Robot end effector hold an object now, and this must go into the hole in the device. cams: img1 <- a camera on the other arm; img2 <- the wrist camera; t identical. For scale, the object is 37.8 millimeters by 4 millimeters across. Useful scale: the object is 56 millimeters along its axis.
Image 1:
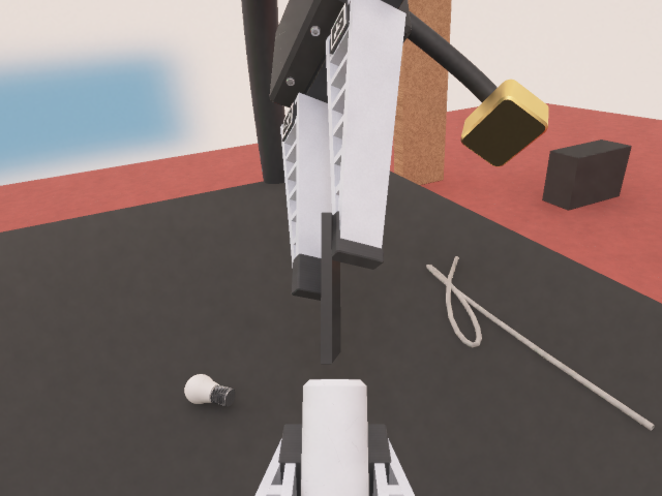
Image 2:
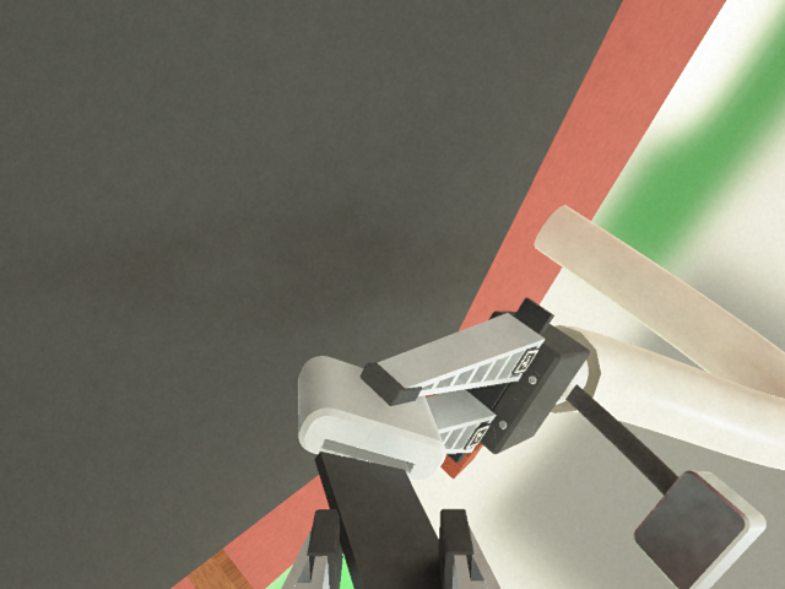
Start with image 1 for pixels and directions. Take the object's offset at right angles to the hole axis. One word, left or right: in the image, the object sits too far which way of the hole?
right
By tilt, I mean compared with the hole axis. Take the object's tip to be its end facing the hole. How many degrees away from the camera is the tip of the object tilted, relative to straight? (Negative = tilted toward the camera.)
11°
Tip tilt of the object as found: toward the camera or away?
As found, the tip is tilted 11° away from the camera.
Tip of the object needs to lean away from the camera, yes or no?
No
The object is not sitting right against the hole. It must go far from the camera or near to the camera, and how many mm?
Near to the camera, by 5.7 mm.
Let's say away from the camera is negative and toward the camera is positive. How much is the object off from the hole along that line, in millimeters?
-5.7 mm
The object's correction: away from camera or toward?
Toward the camera.
